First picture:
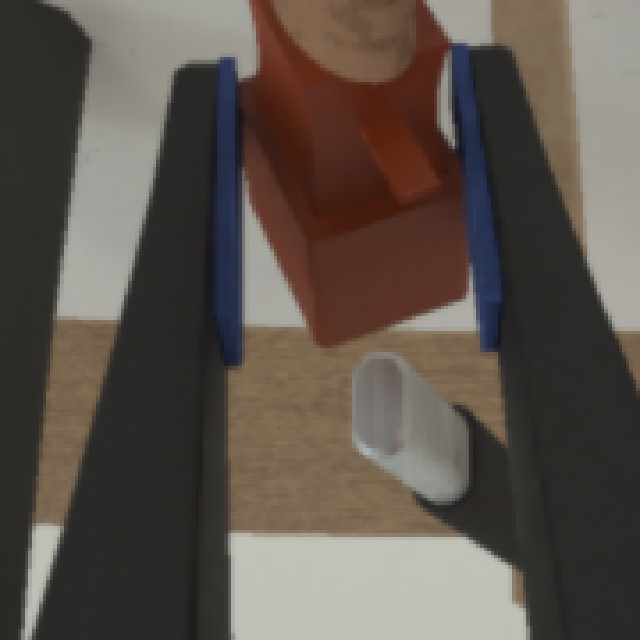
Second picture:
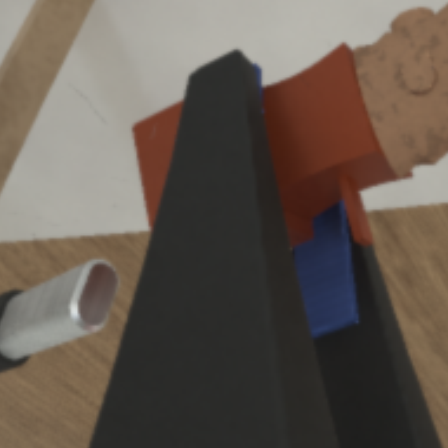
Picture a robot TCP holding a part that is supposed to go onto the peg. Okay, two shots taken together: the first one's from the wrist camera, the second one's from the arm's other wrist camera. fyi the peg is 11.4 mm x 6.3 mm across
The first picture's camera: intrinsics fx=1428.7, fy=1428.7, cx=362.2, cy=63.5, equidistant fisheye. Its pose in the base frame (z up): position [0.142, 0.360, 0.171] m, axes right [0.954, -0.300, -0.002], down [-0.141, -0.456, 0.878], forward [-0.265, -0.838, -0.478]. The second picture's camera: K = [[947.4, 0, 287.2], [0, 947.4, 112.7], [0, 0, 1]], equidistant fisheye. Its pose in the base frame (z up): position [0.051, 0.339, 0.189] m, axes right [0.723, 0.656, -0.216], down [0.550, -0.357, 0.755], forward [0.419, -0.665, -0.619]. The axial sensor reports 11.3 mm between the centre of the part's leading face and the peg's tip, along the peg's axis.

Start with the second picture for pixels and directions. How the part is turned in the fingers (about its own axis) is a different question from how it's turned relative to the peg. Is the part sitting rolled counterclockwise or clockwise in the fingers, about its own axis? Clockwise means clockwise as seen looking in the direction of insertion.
counterclockwise
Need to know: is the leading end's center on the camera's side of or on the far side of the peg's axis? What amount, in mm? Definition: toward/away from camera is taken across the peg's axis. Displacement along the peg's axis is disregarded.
10.7 mm to the far side
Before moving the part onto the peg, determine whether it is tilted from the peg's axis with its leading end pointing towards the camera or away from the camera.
towards
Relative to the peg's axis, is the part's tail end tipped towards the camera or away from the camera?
away
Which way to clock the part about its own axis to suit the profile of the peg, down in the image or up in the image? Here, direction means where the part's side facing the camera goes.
up
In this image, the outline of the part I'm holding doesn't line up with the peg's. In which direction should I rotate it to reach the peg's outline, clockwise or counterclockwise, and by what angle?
Clockwise, 25°.
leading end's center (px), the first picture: (355,246)
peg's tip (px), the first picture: (378,402)
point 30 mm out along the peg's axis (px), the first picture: (273,313)
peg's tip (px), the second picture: (97,293)
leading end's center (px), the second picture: (174,202)
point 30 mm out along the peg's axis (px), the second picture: (226,239)
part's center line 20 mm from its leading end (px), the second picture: (296,148)
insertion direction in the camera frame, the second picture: [-0.66, 0.36, 0.66]
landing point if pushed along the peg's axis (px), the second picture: (130,224)
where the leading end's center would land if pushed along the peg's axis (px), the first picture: (388,283)
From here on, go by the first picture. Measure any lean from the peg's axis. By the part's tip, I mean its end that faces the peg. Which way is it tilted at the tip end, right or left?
left
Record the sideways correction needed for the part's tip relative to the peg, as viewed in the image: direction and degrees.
Right, 15°
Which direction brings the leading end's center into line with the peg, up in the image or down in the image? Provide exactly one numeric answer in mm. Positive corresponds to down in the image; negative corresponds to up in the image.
+12.8
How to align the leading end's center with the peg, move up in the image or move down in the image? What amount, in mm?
12.8 mm down
